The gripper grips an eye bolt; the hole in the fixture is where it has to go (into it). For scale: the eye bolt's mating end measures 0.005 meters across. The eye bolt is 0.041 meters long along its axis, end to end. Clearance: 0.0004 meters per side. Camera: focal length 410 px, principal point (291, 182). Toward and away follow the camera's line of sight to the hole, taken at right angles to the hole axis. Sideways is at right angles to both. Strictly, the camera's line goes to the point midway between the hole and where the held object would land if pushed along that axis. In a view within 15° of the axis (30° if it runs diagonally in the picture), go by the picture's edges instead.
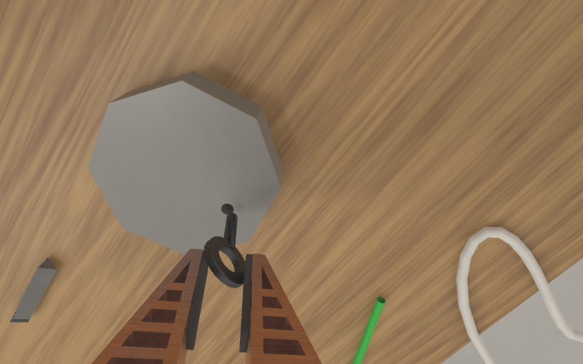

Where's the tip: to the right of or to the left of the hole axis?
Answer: right

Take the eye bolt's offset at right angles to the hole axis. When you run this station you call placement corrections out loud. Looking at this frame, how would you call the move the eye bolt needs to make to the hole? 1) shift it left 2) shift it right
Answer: 1

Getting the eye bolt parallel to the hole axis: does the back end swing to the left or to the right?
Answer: left

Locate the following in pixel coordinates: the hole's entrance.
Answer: (227, 209)

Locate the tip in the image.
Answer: (232, 217)

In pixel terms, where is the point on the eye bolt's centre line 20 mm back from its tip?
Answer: (228, 244)

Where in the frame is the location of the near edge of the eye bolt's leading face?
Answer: (233, 212)

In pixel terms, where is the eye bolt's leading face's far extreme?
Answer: (230, 221)

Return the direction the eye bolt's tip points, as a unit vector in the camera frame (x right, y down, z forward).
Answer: [-0.06, -0.46, 0.88]

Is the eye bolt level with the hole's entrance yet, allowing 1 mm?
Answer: no

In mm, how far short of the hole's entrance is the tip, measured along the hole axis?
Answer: 6.1 mm

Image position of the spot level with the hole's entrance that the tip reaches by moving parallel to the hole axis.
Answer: (234, 210)

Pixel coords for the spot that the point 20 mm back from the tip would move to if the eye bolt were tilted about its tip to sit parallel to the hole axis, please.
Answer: (223, 243)
